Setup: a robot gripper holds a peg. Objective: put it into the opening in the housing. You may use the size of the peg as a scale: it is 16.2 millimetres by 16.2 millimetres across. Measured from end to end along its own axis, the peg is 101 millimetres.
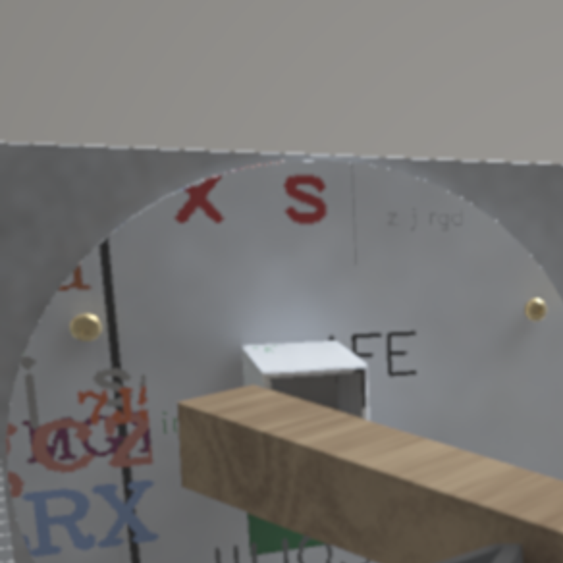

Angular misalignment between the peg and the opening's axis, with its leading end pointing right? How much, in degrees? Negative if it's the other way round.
-31
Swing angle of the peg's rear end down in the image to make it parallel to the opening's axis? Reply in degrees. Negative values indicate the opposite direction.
-6
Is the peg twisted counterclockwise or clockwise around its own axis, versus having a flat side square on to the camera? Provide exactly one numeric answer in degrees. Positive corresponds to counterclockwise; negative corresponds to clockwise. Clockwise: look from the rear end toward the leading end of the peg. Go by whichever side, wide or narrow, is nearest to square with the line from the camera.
30
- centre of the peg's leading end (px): [218, 434]
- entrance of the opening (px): [318, 417]
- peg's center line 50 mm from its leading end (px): [421, 505]
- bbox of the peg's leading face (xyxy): [176, 384, 255, 486]
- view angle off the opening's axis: 17 degrees
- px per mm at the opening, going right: 5.2
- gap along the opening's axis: 5.0 mm
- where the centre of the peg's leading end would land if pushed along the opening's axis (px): [214, 428]
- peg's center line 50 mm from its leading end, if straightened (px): [259, 518]
